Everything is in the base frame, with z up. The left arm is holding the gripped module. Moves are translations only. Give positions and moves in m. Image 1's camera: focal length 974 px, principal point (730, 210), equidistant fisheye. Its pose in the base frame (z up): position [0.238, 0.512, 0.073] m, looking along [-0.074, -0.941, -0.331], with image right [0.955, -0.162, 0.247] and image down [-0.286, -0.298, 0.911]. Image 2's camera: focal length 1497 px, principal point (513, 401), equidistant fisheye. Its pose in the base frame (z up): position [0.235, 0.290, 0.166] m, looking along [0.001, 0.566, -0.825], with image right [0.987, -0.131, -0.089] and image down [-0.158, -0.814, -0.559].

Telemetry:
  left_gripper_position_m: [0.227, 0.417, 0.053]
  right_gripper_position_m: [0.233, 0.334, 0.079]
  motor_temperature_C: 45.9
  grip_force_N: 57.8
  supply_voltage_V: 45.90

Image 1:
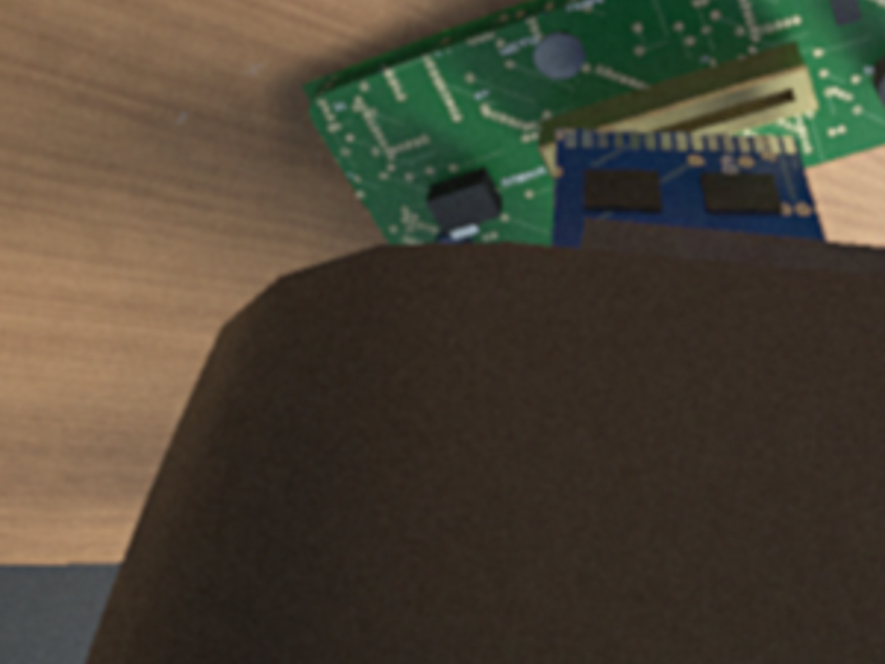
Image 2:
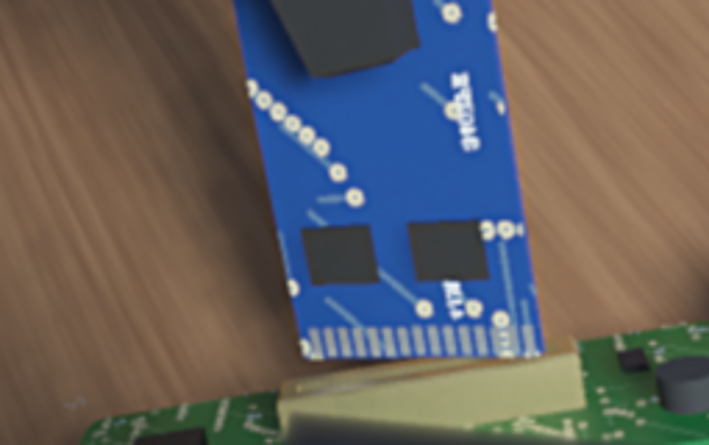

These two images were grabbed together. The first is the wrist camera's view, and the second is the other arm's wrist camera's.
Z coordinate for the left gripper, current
0.053 m

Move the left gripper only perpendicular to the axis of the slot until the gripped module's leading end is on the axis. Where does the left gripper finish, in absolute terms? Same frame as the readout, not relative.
[0.227, 0.417, 0.053]

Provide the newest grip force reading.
57.8 N
